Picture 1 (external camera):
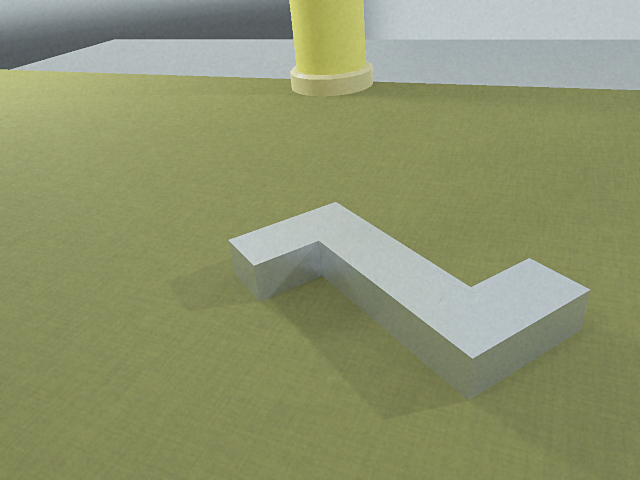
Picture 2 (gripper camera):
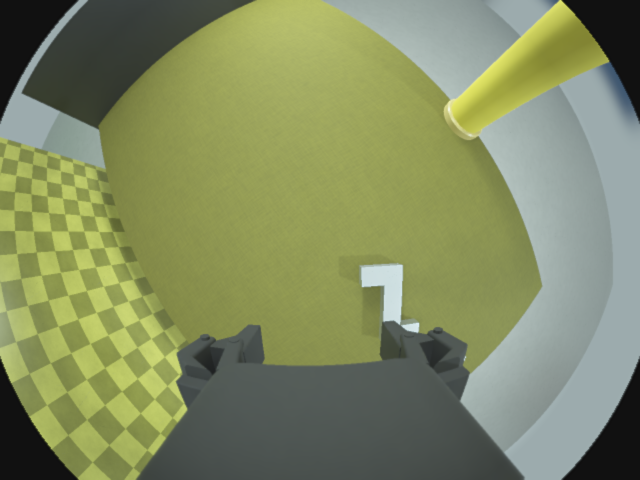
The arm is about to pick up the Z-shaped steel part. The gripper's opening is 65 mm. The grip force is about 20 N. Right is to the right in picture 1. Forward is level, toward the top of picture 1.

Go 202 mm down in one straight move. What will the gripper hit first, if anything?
Nothing
